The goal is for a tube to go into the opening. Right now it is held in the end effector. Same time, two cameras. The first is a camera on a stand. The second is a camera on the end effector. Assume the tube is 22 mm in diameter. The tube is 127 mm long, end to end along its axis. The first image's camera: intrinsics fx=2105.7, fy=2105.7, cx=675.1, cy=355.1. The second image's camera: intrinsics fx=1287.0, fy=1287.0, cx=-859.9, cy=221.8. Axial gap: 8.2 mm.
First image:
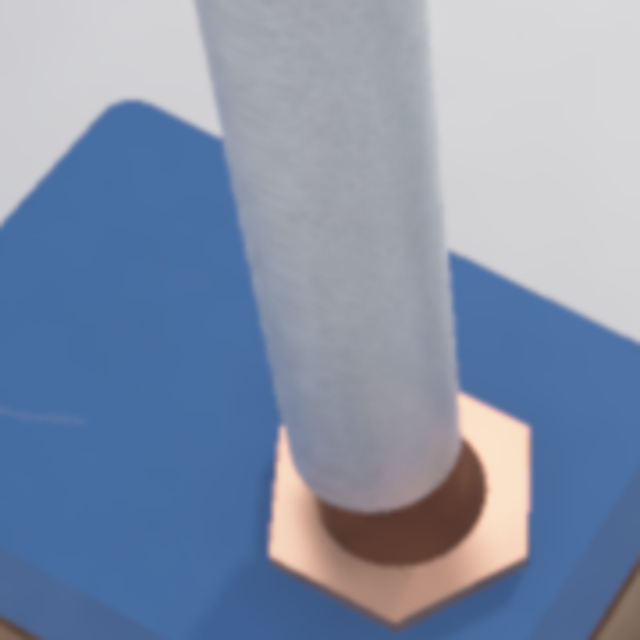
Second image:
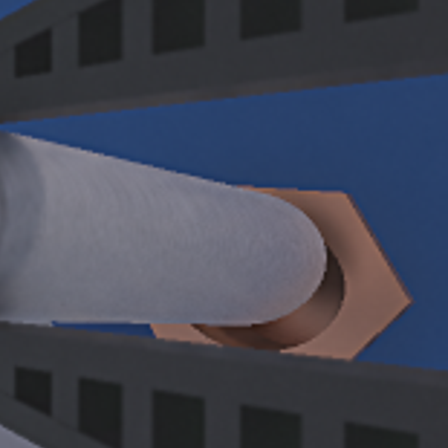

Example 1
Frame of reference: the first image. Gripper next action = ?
Tilt the tube's back end 2° nearer to the camera, pivoting on its tip. Move the tube 2.4 mm to the right and 3.8 mm nearer to the camera. Then slide it straight in.
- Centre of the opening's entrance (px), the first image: [401, 490]
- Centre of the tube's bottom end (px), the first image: [374, 436]
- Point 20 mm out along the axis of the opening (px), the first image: [390, 412]
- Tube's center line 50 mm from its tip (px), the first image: [339, 191]
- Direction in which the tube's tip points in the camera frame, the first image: [-0.04, 0.56, 0.83]
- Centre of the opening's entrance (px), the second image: [255, 285]
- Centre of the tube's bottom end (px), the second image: [236, 257]
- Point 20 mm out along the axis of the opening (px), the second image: [216, 285]
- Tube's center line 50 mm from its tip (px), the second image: [133, 244]
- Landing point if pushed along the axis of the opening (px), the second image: [252, 258]
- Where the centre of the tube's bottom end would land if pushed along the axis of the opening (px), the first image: [379, 467]
